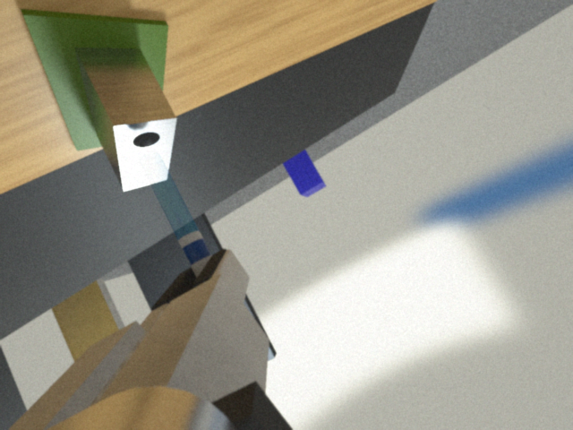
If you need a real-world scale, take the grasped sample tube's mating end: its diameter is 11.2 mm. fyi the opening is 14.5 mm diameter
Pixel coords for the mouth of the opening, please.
(146, 139)
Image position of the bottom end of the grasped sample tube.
(149, 157)
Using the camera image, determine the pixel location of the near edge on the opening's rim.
(143, 132)
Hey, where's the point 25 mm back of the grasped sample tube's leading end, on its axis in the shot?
(169, 197)
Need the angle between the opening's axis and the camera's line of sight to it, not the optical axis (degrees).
58.4
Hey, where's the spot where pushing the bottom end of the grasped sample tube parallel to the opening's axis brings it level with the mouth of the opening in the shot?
(142, 142)
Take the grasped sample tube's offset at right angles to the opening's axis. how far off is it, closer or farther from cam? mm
farther, 1.5 mm
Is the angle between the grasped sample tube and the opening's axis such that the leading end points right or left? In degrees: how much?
0.0 degrees
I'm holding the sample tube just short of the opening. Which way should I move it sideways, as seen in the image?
Right.
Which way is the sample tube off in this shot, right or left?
It's off to the left.
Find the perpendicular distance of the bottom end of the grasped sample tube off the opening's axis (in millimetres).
3.2
